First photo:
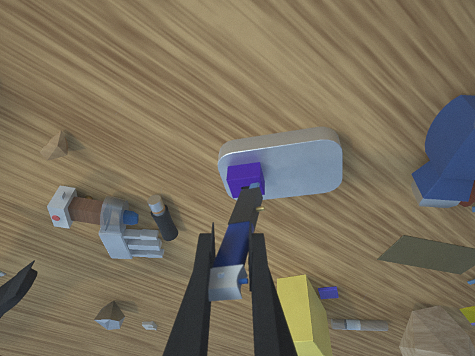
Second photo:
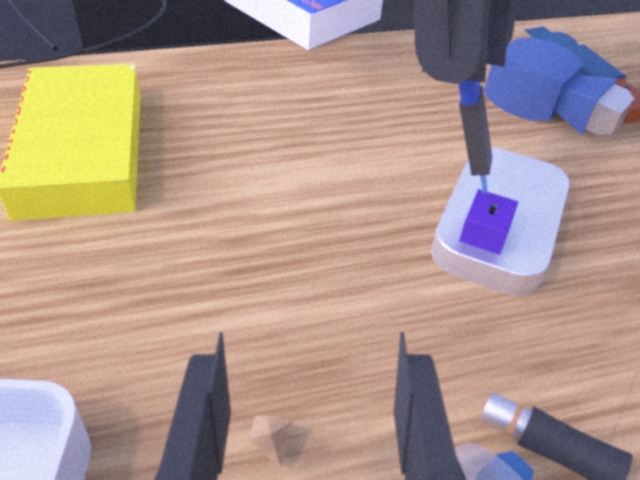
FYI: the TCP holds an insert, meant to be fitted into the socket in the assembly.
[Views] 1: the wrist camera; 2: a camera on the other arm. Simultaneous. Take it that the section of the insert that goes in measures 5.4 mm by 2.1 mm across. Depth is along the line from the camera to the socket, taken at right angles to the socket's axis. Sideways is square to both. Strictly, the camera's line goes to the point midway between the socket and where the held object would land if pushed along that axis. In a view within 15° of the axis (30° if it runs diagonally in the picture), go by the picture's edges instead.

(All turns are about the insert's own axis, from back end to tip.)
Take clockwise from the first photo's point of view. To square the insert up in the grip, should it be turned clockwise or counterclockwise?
Clockwise
